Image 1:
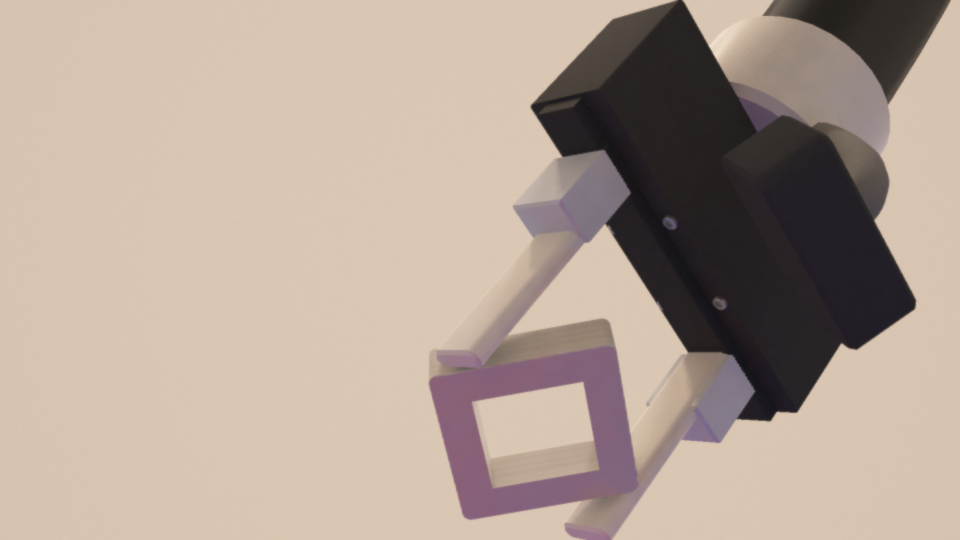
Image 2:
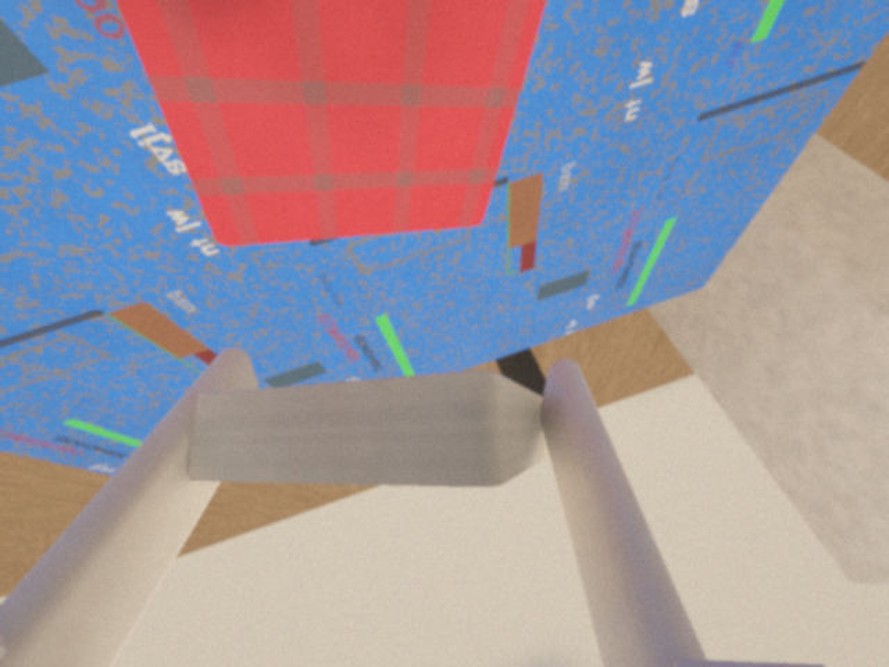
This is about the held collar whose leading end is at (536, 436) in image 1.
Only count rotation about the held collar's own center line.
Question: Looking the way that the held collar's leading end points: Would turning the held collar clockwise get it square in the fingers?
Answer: Yes

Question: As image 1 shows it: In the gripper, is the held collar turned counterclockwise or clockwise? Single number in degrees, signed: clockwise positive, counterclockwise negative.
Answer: 21

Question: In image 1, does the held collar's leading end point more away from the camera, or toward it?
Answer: Toward
